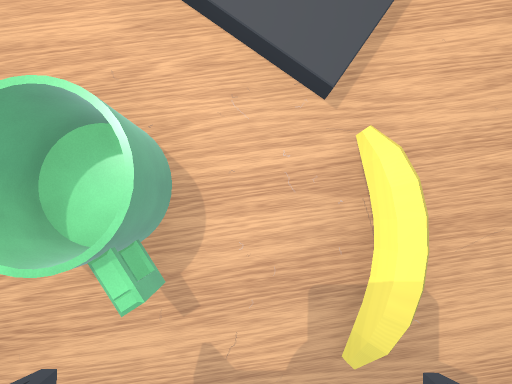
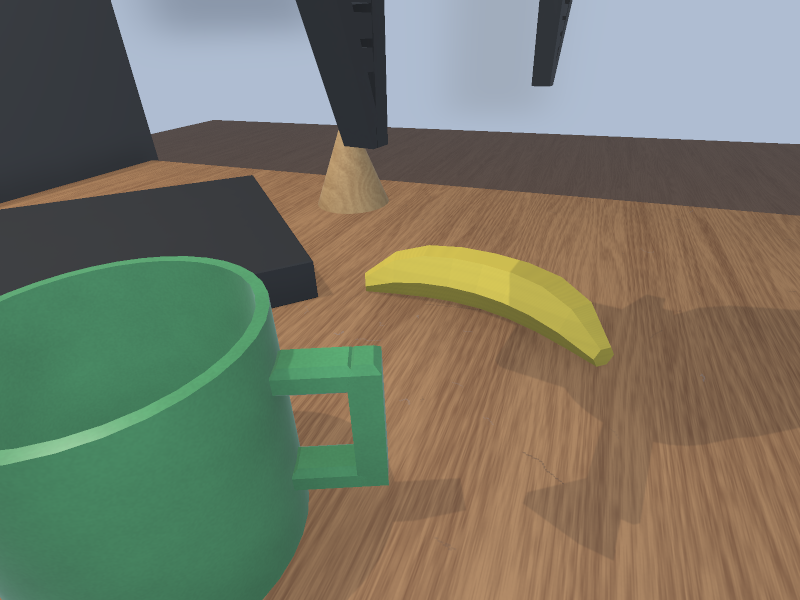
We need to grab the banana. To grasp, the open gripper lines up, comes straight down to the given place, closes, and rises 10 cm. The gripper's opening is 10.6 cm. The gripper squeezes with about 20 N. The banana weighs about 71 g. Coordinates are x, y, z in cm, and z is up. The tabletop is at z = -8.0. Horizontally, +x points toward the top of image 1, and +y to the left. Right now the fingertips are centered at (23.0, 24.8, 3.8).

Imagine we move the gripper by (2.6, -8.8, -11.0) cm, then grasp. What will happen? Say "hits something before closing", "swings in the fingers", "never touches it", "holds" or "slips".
holds
